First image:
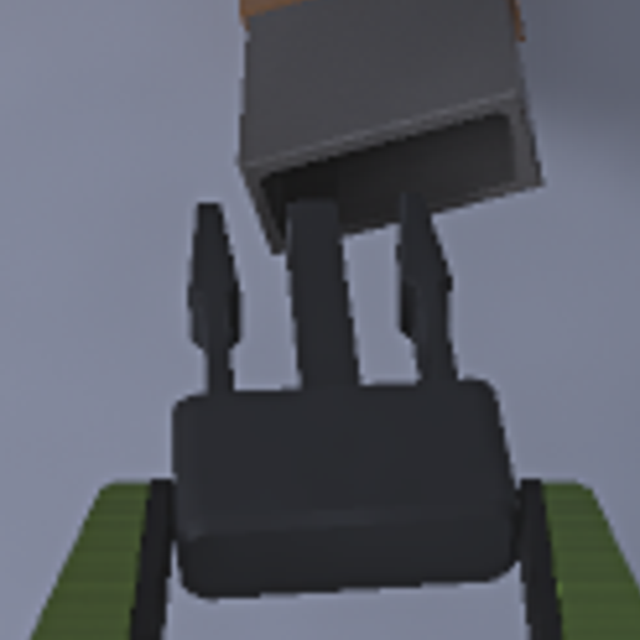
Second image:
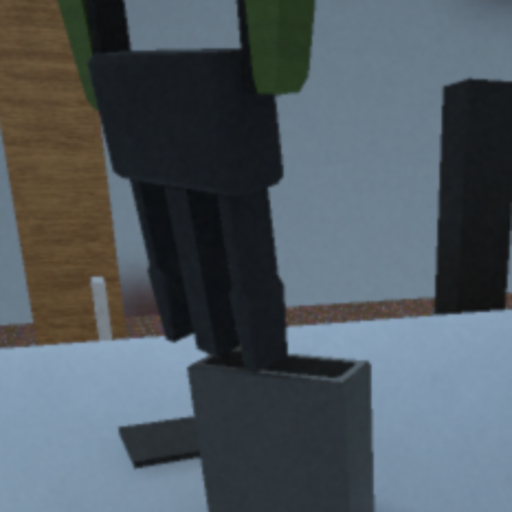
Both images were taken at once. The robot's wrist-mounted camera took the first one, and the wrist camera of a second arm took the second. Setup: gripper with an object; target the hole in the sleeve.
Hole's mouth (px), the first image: [391, 177]
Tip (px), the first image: [310, 228]
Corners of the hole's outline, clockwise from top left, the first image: [257, 176], [507, 109], [525, 179], [282, 242]
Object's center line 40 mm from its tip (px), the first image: [346, 521]
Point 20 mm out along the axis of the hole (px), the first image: [398, 288]
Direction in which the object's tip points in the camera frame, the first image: [-0.09, -0.74, 0.67]
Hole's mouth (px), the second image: [278, 363]
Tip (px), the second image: [225, 346]
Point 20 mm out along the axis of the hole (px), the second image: [267, 243]
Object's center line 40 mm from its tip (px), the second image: [179, 86]
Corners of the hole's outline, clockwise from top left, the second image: [200, 363], [226, 349], [358, 362], [338, 378]
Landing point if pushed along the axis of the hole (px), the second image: [226, 361]
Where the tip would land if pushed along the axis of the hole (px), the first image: [310, 214]
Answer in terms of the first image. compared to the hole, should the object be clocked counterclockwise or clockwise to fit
counterclockwise
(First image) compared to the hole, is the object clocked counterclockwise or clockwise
clockwise
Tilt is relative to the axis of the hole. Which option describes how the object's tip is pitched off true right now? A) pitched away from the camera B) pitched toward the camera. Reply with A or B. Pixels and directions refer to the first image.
B
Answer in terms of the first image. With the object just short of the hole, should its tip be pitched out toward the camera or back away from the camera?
Back away from the camera
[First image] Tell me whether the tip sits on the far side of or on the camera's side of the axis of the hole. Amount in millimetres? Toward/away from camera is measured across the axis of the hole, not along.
Far side, 4.1 mm
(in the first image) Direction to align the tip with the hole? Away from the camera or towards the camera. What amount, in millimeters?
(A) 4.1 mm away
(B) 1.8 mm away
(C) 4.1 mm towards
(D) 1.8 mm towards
C
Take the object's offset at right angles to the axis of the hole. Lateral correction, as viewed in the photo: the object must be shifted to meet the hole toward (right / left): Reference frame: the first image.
Right
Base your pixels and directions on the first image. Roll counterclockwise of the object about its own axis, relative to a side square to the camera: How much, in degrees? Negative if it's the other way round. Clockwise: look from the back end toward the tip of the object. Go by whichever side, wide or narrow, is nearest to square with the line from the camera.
-5
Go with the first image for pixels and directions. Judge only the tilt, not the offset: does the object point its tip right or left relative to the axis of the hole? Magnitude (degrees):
Left, 4 degrees
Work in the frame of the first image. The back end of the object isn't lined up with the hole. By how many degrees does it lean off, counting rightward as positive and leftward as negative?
+4°
